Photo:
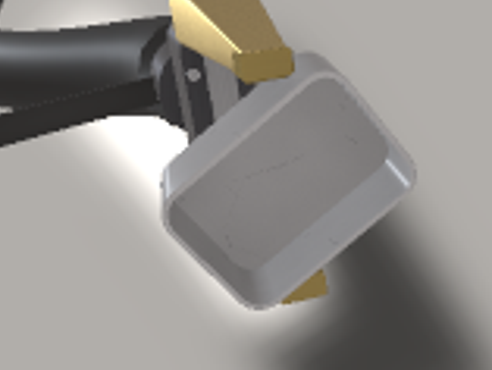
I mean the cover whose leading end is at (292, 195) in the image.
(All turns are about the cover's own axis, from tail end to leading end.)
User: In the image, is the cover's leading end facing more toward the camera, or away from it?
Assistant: Toward

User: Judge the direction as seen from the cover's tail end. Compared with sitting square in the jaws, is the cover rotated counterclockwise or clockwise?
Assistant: Clockwise
